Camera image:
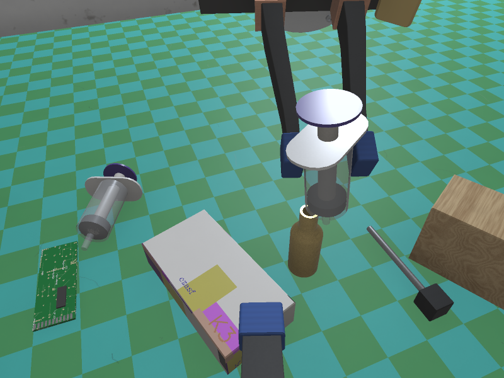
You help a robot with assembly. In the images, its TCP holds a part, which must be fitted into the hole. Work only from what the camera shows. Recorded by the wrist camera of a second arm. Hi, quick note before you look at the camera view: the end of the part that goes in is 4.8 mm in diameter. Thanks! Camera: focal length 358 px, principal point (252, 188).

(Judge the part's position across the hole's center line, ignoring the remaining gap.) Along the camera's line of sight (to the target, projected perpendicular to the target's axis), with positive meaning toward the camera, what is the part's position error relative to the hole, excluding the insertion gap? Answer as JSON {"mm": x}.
{"mm": 6.9}

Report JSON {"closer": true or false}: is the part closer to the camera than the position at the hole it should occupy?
{"closer": true}

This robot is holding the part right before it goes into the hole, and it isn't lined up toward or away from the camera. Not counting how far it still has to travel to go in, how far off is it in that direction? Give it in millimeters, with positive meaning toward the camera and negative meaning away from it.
+6.9 mm

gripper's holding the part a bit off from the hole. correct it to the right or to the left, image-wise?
to the left

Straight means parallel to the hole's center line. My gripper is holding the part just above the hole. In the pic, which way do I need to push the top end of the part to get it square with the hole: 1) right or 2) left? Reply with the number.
1

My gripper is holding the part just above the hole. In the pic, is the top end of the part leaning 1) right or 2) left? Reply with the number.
2

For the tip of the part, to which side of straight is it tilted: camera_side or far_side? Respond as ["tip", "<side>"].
["tip", "far_side"]

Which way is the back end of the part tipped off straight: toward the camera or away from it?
The back end is tipped toward the camera.
